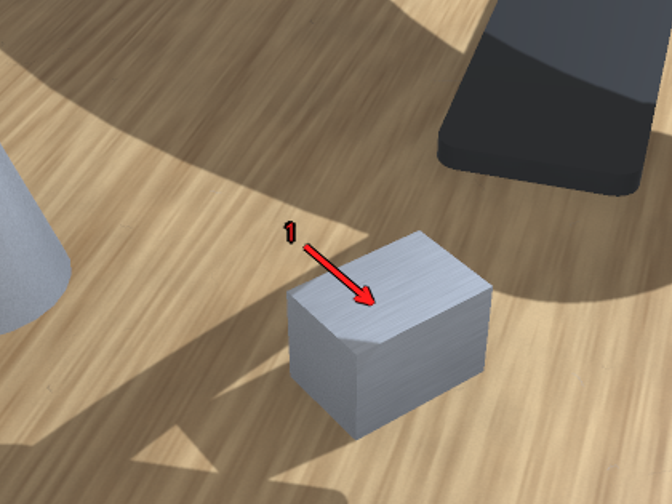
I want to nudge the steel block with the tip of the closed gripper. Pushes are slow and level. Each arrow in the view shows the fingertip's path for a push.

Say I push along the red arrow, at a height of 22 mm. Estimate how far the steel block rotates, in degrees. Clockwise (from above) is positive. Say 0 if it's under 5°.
0
